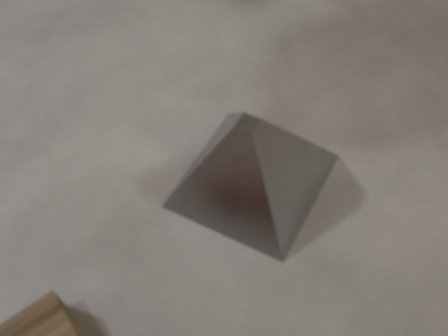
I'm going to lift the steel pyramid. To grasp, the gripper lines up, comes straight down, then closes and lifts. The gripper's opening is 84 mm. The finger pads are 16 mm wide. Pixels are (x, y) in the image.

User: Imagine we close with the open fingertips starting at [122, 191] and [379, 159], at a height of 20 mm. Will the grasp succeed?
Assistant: No
